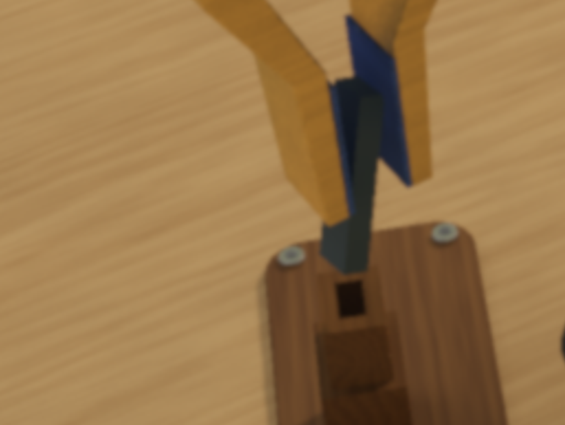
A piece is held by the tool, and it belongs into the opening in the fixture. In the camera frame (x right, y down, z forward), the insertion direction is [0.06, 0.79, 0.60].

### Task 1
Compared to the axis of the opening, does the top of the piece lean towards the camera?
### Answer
No

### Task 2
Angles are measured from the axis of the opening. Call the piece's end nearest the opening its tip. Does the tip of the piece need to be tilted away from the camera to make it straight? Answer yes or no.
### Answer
yes

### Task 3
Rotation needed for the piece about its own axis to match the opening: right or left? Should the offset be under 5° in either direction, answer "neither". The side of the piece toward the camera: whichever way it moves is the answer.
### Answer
Left

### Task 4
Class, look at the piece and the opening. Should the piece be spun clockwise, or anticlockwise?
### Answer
clockwise

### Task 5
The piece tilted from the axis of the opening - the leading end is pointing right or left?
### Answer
Left

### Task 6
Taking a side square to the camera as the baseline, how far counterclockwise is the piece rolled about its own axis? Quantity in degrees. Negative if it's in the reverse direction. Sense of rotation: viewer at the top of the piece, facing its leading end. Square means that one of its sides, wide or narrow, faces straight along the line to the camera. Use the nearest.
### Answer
31

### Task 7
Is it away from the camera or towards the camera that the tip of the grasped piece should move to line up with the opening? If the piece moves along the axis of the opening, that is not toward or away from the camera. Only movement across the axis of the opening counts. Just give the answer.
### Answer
Away

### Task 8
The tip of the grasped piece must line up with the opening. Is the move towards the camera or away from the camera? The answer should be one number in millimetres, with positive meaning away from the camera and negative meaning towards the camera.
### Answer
1.9
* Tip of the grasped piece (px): (343, 262)
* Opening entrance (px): (350, 299)
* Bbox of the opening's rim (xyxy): [334, 279, 366, 319]
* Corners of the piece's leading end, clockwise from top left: (319, 254), (342, 250), (368, 271), (343, 275)
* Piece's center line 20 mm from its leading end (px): (353, 151)
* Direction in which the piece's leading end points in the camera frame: [-0.11, 0.94, 0.32]
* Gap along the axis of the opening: 10.1 mm
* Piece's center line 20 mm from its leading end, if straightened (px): (328, 171)
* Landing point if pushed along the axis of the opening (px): (350, 307)
